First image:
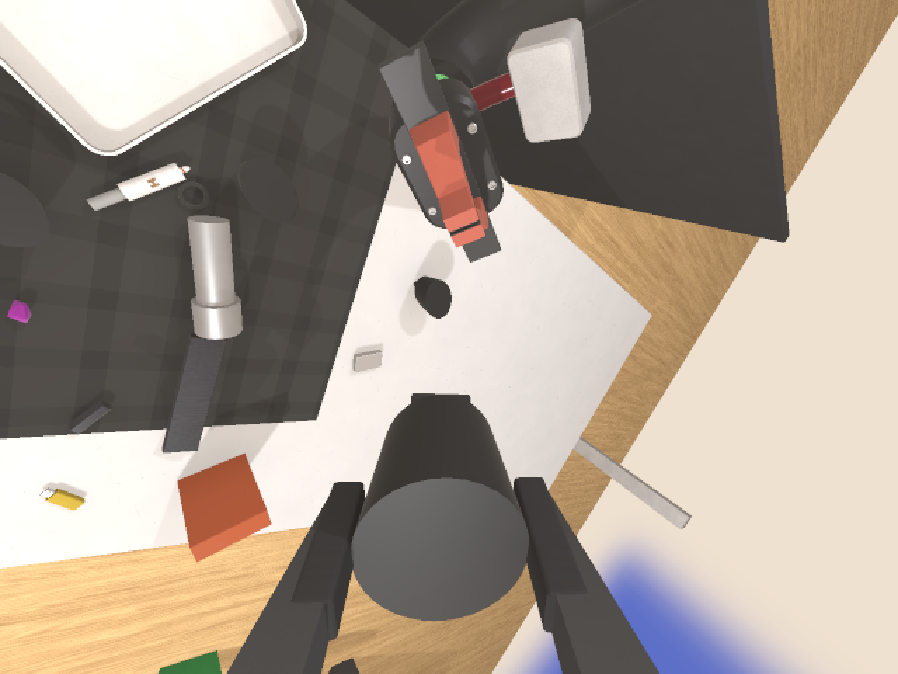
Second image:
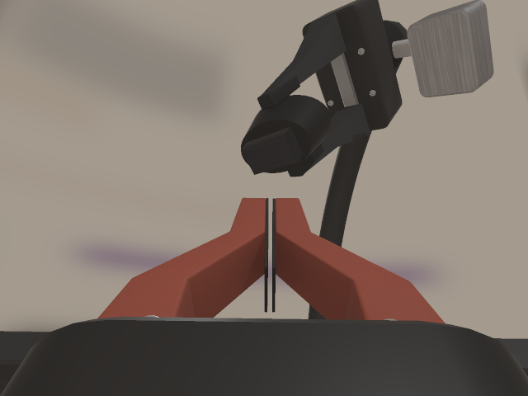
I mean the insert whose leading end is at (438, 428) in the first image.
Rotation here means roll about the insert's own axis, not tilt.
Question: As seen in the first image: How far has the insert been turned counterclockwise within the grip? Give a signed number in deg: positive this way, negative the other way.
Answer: -3
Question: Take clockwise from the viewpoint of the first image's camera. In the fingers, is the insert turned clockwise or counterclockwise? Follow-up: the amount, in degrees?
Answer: clockwise, 3 degrees
